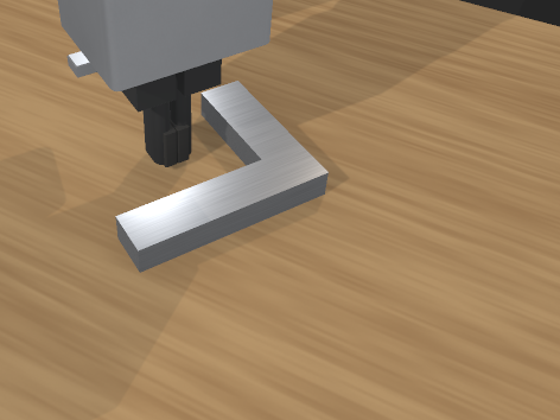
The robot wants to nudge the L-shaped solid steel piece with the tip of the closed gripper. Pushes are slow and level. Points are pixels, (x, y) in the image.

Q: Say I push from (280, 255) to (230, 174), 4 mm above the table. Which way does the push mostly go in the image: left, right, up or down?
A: up

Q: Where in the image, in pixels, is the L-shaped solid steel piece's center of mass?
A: (234, 174)

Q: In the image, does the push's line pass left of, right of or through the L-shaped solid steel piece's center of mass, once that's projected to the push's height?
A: Through it

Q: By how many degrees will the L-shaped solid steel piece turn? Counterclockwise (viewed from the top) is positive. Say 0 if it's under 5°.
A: 0
